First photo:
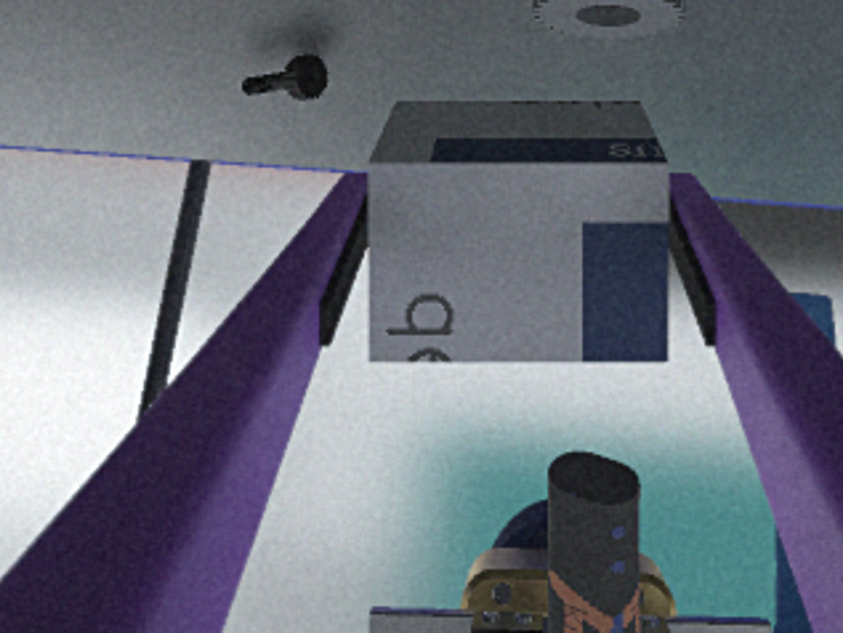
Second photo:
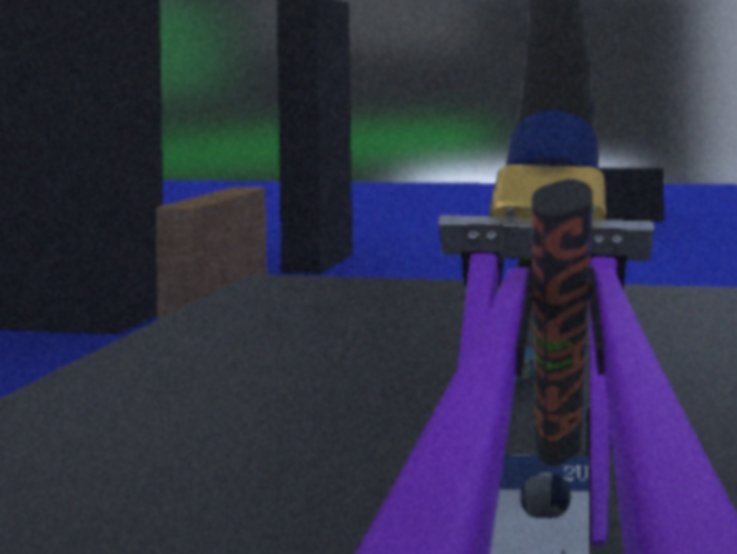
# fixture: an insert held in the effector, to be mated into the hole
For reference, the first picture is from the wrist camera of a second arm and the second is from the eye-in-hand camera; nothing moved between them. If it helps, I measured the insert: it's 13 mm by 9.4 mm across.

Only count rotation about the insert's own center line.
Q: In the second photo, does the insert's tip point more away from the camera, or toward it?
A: away
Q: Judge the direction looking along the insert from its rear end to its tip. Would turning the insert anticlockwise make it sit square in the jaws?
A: no
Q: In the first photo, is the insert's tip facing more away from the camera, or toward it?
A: toward
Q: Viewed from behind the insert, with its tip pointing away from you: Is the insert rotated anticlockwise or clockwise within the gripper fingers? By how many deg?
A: anticlockwise, 26°
